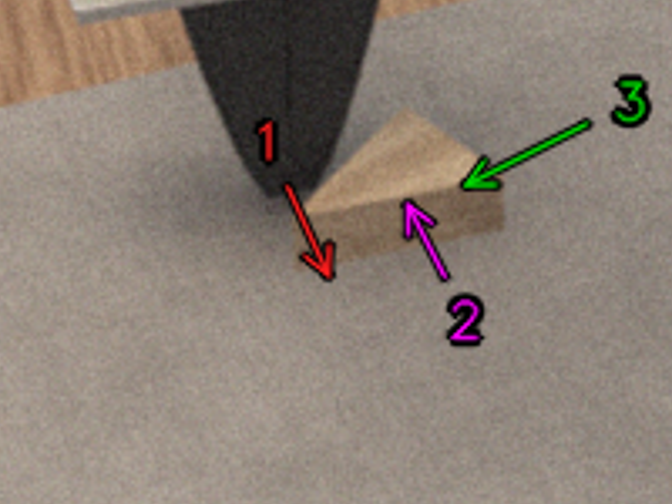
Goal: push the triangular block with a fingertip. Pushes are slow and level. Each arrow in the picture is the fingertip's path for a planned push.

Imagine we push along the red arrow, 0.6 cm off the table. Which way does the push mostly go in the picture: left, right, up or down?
down

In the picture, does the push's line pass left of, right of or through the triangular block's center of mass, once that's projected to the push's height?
Left of it

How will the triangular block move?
It slides, and turns counterclockwise by about 35° (seen from above).
